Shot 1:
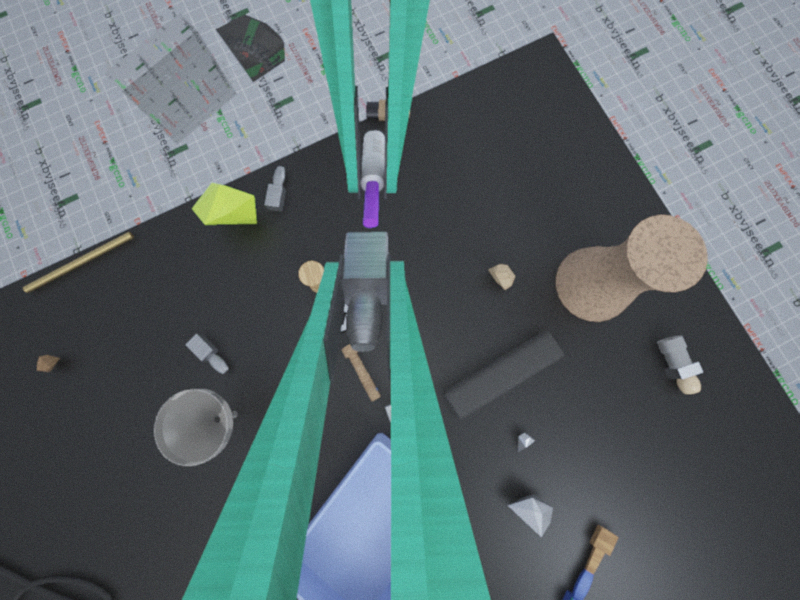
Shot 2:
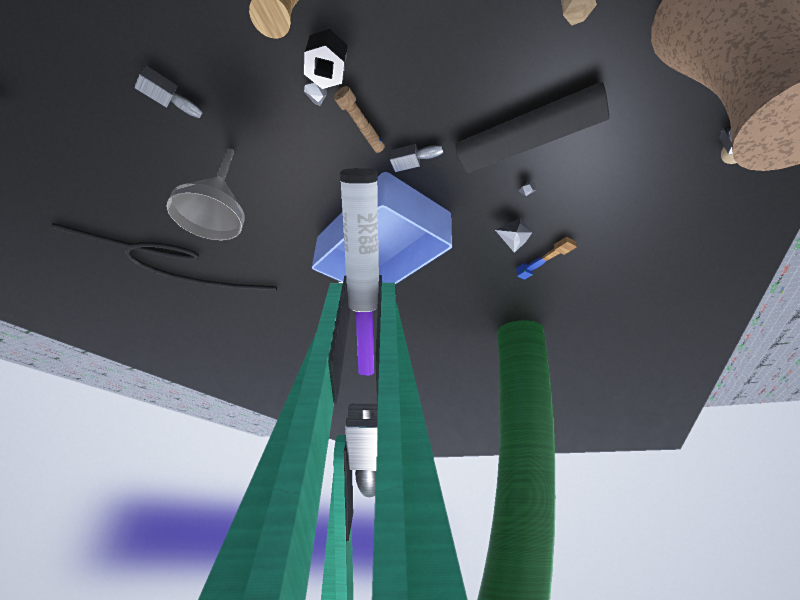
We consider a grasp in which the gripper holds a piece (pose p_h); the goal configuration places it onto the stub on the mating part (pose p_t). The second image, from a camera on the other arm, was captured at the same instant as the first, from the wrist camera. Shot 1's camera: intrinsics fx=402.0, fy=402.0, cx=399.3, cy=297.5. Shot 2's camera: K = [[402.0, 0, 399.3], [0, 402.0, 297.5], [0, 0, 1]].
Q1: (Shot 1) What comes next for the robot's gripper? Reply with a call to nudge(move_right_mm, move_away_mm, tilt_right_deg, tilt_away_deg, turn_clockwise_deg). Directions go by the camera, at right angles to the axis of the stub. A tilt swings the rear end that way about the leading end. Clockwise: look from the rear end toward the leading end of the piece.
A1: nudge(0.7, 3.7, 0, 0, -3)

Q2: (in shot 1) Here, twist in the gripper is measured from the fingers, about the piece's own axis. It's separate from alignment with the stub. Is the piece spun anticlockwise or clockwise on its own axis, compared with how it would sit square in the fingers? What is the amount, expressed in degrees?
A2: 0.0°
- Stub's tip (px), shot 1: (370, 223)
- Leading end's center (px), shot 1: (367, 245)
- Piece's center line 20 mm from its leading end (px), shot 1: (366, 283)
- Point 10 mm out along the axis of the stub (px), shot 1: (369, 238)
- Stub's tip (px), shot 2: (366, 371)
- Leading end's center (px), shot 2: (366, 414)
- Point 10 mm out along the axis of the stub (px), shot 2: (367, 391)
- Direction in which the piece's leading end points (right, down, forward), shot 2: [0.01, -0.89, -0.46]
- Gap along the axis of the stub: 18.5 mm
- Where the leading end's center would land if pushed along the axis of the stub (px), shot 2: (364, 377)
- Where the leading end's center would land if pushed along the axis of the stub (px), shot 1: (369, 216)

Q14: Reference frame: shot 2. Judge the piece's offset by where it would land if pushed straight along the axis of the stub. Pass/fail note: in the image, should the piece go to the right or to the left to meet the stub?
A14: To the right

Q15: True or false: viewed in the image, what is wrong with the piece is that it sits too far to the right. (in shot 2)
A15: False
